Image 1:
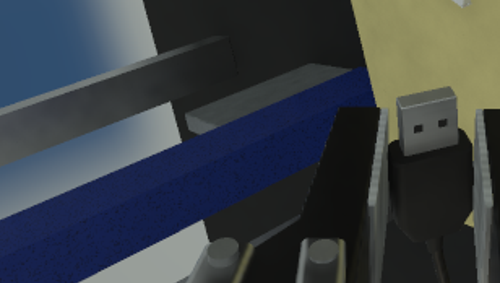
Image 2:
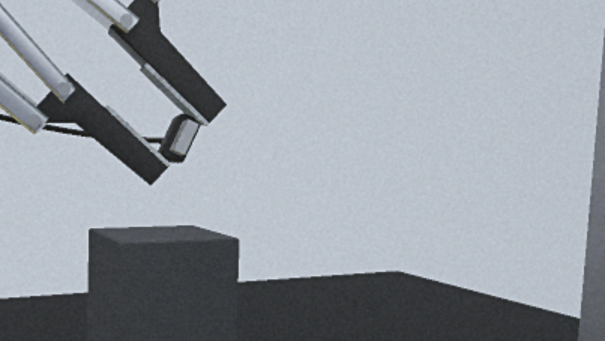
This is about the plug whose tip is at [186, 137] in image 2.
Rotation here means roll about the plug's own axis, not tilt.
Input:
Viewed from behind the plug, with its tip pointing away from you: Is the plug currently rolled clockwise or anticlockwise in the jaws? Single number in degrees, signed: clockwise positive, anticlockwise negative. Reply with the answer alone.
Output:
+18

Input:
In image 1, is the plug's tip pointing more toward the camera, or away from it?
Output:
Toward
